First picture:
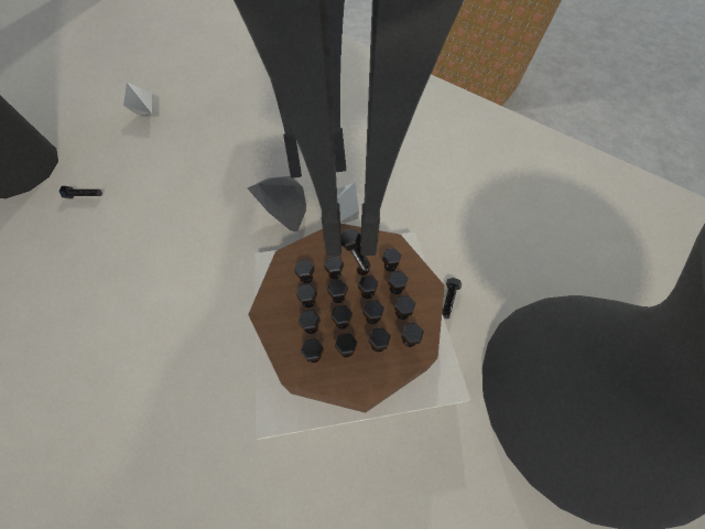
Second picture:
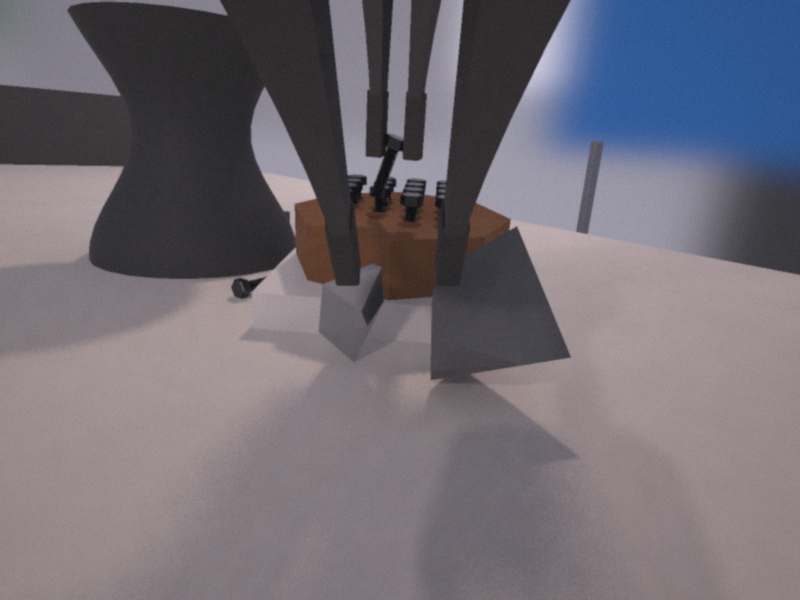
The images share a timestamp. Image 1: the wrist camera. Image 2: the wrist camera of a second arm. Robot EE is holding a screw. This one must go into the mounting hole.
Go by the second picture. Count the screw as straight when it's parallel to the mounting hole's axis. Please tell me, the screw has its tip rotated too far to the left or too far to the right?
Too far to the left.
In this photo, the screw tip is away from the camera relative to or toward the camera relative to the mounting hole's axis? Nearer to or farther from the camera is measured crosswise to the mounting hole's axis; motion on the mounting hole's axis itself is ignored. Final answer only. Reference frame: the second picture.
Away
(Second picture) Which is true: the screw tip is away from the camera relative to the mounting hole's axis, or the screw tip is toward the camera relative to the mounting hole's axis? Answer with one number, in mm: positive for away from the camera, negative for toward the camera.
3.5
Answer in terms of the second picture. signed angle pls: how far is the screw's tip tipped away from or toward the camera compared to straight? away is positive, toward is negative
+6°
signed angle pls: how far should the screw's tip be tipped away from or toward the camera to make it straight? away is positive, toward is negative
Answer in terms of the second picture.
-6°
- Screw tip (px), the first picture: (365, 266)
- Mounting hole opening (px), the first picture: (362, 270)
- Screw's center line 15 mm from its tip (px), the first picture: (357, 251)
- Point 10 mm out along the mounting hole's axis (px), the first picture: (363, 260)
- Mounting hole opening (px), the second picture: (376, 217)
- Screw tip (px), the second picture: (376, 196)
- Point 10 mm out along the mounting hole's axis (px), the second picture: (376, 196)
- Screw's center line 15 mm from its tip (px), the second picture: (386, 166)
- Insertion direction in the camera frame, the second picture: [-0.05, 0.92, 0.38]
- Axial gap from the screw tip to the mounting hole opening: 9.4 mm
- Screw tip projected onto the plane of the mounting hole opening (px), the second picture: (375, 215)
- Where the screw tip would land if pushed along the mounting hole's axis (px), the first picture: (365, 274)
